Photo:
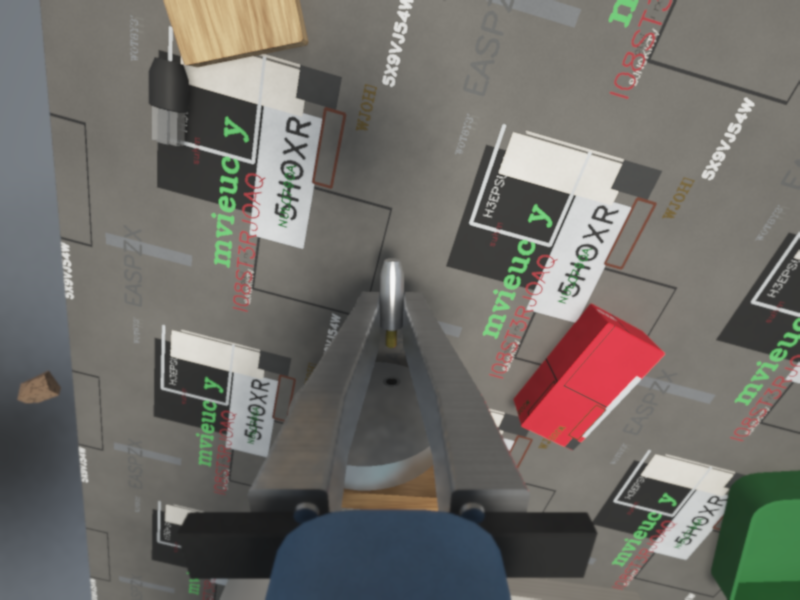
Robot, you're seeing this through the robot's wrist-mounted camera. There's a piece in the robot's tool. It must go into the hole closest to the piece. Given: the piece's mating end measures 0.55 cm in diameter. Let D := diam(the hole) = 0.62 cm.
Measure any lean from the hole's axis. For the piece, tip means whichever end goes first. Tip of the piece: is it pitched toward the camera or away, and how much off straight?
Toward, 5°

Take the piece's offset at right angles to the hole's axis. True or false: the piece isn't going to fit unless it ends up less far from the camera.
False
